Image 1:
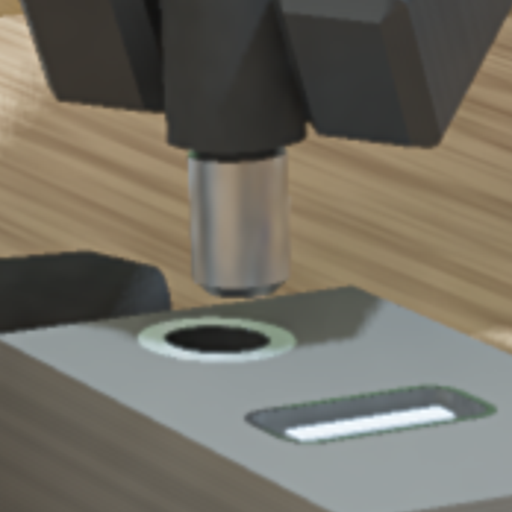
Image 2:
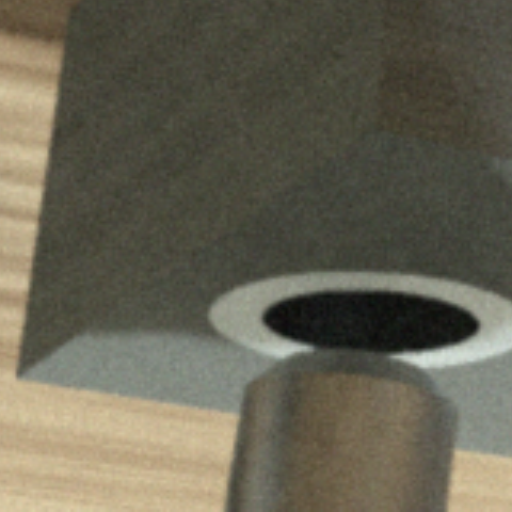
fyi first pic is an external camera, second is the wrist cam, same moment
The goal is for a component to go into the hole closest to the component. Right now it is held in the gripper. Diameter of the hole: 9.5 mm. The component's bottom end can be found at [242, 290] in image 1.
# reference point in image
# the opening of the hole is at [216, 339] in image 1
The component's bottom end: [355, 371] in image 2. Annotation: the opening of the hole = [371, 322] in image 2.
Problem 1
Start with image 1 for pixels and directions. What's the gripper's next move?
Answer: Swing the component's tail end 3.4° right, pivoting on its tip. Move the component 2 mm left and 4 mm to the near side. Then push it straight in.
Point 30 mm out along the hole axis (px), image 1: [225, 11]
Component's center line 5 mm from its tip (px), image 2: [338, 495]
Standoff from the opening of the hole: 3 mm
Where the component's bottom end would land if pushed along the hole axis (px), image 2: [361, 288]
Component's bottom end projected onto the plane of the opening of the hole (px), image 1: [241, 327]

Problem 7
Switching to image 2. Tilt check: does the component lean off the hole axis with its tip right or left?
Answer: Right

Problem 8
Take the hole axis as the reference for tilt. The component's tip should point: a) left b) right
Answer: a
